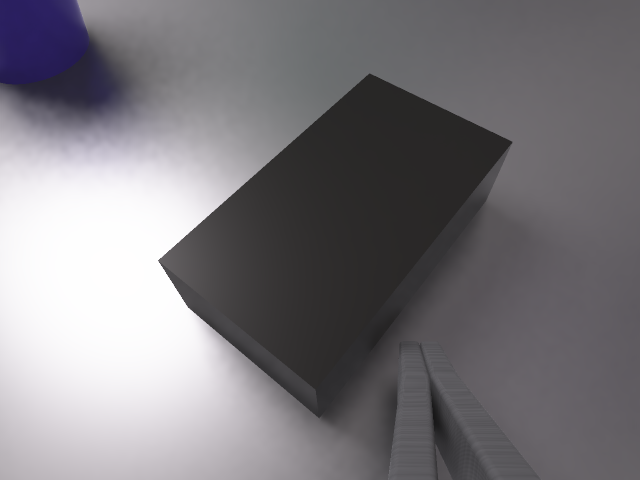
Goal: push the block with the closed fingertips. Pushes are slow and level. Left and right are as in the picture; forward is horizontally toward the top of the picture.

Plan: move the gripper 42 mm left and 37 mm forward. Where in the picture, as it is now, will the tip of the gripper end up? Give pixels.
(290, 265)

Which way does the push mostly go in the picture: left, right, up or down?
left

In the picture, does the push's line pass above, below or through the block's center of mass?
Below it

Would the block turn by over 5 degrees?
Yes
